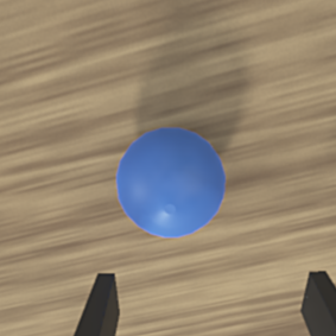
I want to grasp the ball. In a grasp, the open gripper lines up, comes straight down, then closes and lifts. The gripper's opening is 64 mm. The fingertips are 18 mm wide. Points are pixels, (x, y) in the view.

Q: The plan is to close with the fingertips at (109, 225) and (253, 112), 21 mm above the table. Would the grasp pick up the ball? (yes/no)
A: yes
